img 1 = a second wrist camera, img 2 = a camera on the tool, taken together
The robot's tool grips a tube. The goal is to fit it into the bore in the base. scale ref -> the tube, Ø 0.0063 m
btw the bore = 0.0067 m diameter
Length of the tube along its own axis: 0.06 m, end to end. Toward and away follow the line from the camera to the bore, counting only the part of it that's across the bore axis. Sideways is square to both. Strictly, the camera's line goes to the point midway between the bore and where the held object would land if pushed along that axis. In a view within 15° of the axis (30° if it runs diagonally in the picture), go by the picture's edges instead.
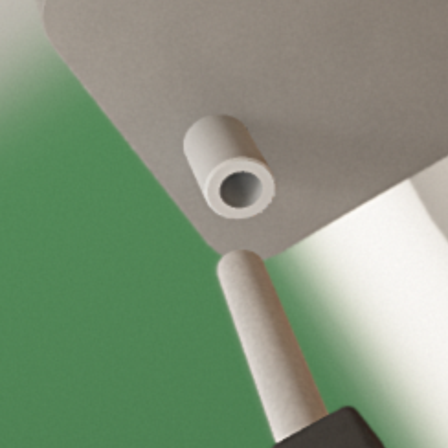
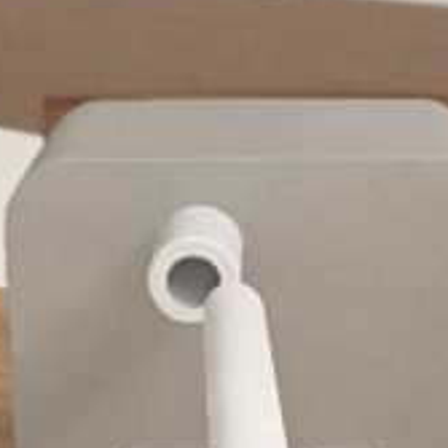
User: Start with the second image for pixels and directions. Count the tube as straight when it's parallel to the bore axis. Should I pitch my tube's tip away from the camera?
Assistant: No.
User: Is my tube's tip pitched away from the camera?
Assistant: Yes.
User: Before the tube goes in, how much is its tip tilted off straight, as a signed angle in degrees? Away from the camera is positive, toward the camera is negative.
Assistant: +2°
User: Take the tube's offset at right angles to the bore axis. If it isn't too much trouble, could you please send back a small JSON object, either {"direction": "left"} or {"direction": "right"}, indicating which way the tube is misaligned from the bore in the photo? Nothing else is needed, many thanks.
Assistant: {"direction": "right"}
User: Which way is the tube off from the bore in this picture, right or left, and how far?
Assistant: Right, 4.8 mm
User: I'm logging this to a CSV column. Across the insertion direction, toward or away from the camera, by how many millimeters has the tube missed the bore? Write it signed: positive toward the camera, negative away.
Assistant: 4.8
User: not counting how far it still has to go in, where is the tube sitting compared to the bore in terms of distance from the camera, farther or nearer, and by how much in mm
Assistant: nearer, 4.8 mm
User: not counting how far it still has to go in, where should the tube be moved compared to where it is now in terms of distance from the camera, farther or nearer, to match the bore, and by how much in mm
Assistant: farther, 4.8 mm
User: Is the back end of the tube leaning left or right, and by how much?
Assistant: Right, 3°
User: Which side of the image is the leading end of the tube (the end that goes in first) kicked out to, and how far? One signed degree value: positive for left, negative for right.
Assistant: 3°
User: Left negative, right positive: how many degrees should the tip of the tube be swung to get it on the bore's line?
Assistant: 3°
